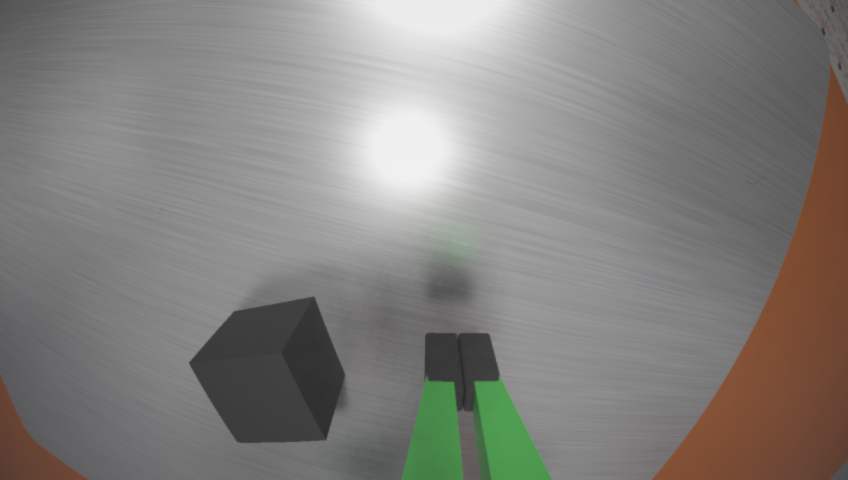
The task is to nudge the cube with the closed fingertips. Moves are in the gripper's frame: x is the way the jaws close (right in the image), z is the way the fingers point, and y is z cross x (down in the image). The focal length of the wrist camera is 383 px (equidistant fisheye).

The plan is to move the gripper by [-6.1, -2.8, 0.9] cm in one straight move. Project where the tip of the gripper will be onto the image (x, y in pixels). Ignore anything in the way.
[263, 242]

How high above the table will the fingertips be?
0.8 cm

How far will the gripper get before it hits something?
All the way
